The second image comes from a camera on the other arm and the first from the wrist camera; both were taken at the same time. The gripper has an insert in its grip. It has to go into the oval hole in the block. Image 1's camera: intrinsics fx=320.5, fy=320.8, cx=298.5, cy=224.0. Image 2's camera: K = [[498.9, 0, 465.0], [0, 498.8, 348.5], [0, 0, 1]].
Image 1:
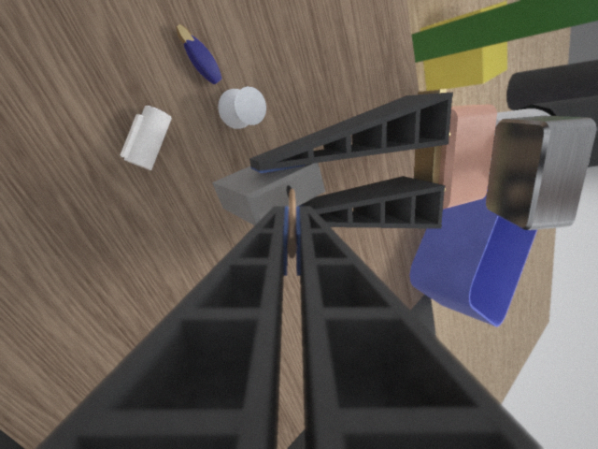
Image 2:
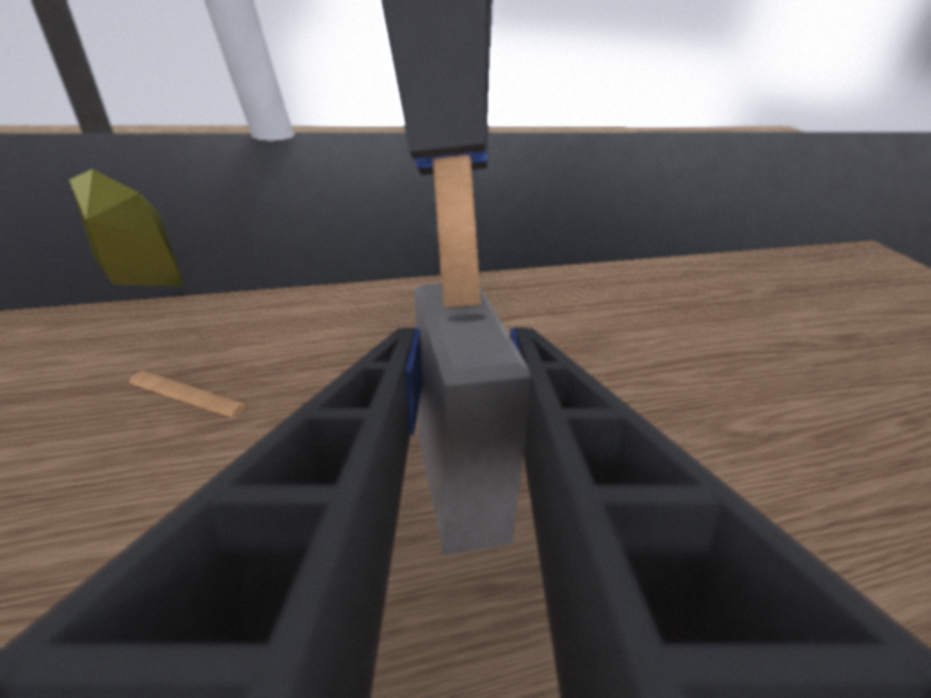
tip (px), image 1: (292, 196)
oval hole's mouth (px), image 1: (290, 193)
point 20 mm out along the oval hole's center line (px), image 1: (313, 200)
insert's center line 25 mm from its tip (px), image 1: (292, 216)
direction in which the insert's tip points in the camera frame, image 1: [-0.02, -0.42, 0.91]
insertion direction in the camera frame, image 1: [-0.54, -0.23, 0.81]
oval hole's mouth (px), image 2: (467, 317)
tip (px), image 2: (462, 306)
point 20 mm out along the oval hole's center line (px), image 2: (470, 229)
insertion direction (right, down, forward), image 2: [-0.03, 0.85, 0.52]
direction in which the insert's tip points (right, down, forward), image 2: [0.07, 1.00, -0.01]
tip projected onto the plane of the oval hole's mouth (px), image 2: (461, 316)
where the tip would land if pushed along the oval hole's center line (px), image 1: (289, 195)
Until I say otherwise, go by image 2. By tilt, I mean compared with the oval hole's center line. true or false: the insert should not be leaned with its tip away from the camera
false
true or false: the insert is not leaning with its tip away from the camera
true
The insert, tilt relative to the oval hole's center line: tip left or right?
right
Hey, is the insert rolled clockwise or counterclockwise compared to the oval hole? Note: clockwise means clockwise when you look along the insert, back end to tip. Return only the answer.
clockwise
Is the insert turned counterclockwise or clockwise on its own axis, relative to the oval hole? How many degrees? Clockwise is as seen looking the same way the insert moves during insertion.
17° clockwise
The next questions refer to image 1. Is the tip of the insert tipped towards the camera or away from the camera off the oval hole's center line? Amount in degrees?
27° away
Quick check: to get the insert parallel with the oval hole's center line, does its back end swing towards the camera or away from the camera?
away
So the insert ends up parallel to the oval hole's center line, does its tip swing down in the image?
yes
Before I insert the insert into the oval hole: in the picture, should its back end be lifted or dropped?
Lifted
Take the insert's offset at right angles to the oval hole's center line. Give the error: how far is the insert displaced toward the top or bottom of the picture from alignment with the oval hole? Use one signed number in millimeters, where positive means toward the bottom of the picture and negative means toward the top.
+1.3 mm
